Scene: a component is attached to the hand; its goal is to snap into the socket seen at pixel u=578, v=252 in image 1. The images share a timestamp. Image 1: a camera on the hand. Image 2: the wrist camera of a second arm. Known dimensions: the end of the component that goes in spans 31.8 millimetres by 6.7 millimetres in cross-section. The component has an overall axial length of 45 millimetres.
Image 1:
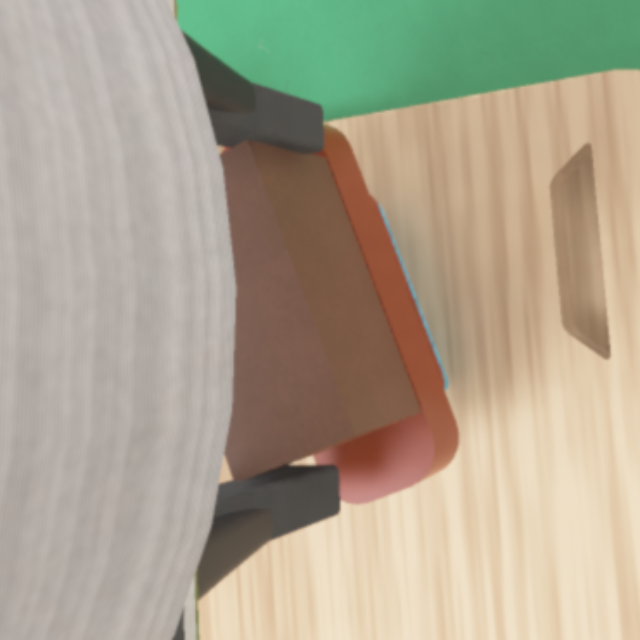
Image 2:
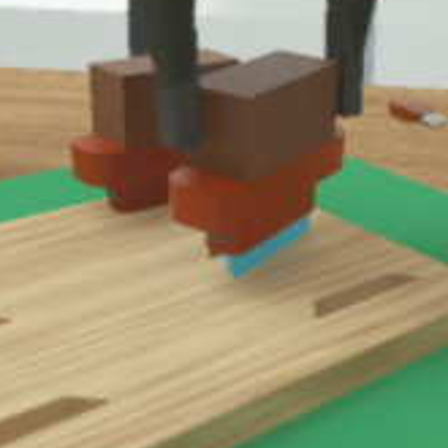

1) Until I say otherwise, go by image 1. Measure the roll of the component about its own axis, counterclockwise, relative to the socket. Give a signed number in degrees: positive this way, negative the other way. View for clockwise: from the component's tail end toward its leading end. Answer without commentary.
17
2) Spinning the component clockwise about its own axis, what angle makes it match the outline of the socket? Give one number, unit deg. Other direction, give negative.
17
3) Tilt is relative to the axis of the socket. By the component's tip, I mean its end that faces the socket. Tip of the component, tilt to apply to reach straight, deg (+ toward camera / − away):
3°
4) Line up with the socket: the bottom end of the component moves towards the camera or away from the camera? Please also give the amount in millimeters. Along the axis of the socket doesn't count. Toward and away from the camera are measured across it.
towards, 28.8 mm
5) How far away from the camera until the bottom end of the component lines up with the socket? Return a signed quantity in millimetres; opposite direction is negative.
-28.8
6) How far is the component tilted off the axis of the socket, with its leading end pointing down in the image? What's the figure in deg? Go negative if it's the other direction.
-1
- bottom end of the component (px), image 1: x=397, y=300
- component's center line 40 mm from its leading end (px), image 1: x=263, y=310
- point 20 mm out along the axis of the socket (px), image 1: x=535, y=246
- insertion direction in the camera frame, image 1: [0.38, 0.04, 0.92]
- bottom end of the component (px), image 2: x=262, y=250
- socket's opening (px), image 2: x=361, y=292
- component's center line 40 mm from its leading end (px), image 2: x=264, y=92
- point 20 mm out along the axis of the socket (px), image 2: x=365, y=209
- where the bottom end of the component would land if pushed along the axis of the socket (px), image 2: x=262, y=254
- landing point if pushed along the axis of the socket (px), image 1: x=400, y=300
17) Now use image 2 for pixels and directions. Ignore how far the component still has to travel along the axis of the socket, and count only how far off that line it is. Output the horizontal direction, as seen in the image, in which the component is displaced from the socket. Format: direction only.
left
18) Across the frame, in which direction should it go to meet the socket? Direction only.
right
